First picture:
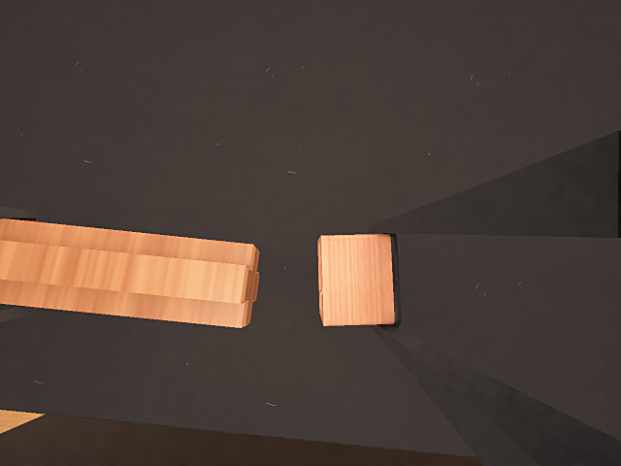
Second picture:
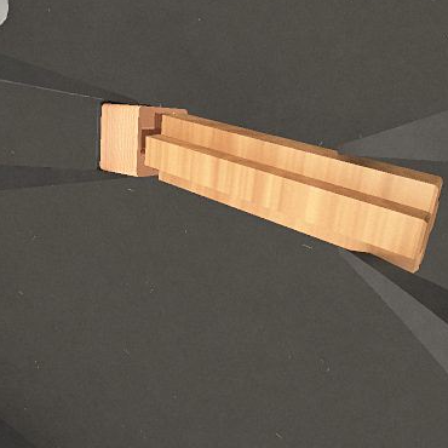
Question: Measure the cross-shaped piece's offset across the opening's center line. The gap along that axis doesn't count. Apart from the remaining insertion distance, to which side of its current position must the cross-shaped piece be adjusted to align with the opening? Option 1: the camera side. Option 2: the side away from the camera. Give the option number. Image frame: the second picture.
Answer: 2
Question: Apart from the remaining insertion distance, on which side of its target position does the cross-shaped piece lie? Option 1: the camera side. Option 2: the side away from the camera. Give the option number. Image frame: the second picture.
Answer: 1
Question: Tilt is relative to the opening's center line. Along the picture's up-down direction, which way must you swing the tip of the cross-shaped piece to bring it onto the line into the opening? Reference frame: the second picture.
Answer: Downward
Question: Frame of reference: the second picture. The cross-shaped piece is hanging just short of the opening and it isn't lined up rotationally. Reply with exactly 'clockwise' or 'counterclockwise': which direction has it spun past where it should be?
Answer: counterclockwise
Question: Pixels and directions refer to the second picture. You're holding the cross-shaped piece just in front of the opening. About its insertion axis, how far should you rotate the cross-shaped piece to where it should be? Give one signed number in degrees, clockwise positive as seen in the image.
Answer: +6°
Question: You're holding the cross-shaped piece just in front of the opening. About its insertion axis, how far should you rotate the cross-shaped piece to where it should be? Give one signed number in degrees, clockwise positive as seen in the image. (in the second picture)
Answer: +6°
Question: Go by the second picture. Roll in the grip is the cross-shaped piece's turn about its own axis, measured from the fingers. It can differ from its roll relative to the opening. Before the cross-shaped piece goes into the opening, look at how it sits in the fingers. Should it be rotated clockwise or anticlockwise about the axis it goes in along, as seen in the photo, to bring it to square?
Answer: It should be rotated clockwise.
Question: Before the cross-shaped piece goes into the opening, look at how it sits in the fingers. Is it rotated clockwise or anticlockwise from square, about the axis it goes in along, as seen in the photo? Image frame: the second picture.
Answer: It's rotated anticlockwise from square.
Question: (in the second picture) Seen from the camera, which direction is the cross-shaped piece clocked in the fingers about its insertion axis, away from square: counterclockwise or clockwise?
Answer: counterclockwise
